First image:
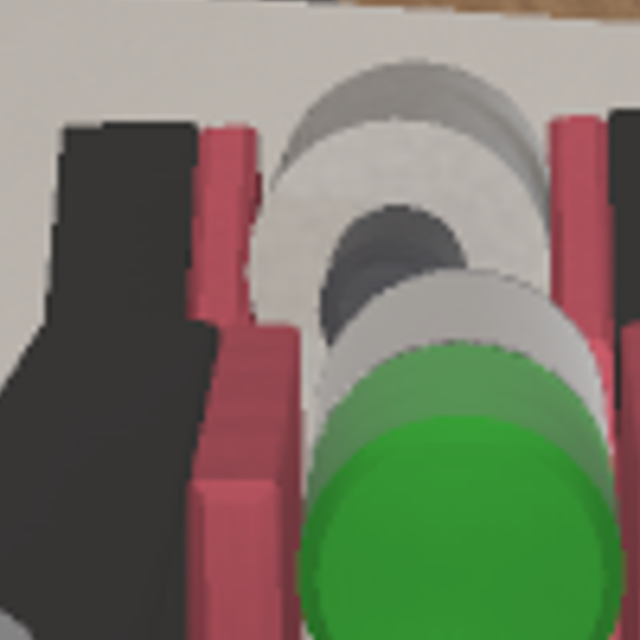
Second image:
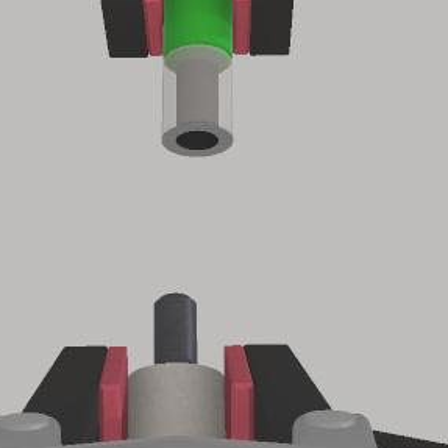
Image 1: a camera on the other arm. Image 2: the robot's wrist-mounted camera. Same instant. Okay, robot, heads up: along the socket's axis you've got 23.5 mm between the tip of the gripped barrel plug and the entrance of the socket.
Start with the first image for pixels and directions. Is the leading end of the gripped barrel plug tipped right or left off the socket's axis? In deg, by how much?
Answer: 1° left
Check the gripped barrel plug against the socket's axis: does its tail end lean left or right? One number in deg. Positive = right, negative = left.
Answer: 1
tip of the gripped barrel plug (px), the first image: (389,314)
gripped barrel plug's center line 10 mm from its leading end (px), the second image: (175,371)
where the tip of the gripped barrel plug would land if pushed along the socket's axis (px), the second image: (177,136)
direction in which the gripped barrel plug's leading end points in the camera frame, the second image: [0.00, -0.93, 0.37]
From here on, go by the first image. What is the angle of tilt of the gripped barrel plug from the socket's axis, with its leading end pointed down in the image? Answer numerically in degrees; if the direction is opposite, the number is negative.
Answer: -2
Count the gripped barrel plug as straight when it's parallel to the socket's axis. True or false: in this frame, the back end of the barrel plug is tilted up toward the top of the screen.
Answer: False
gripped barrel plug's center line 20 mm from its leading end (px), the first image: (406,237)
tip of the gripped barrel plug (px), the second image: (175,298)
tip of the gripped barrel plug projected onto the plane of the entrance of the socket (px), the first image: (380,447)
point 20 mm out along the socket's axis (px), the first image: (460,298)
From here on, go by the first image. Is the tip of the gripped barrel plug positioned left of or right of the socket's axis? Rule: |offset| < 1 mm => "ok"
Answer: left
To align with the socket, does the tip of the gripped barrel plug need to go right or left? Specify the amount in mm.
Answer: 3 mm right
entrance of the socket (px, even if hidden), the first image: (460,410)
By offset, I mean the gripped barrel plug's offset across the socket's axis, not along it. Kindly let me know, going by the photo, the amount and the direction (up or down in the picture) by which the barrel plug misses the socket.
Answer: Down, 1 mm
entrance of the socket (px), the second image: (197,140)
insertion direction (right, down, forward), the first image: [0.00, 0.18, -0.98]
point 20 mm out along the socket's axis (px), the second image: (196,277)
